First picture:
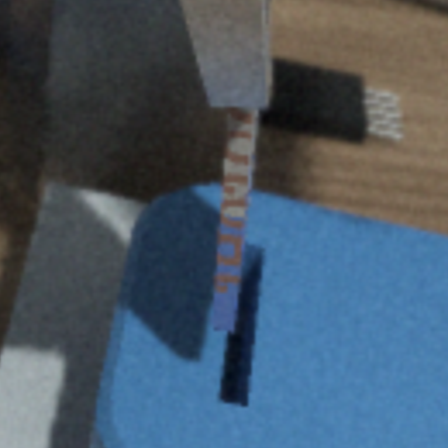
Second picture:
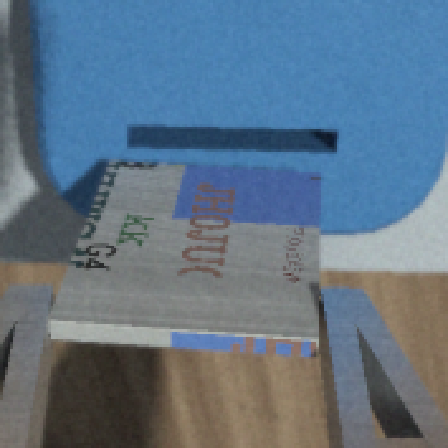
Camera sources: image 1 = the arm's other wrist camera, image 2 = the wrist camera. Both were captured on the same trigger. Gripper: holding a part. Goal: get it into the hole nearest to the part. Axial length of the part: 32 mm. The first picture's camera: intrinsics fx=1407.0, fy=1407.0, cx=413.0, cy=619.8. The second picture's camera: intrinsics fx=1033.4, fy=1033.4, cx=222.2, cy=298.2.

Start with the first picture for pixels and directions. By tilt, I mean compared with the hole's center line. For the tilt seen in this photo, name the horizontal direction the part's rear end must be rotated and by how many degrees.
Right, 6.4°
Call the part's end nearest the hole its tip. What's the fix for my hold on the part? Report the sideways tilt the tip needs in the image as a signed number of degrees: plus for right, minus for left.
-6.4°
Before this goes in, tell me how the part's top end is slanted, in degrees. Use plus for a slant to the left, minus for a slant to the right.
+6.4°
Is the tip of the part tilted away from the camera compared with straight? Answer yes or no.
no
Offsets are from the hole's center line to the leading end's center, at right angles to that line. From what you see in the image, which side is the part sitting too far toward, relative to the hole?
The left
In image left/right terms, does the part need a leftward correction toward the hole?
No
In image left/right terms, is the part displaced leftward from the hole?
Yes
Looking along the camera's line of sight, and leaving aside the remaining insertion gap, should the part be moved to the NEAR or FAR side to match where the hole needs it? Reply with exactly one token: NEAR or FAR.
NEAR
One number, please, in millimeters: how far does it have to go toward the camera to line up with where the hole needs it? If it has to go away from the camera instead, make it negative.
+1.8 mm
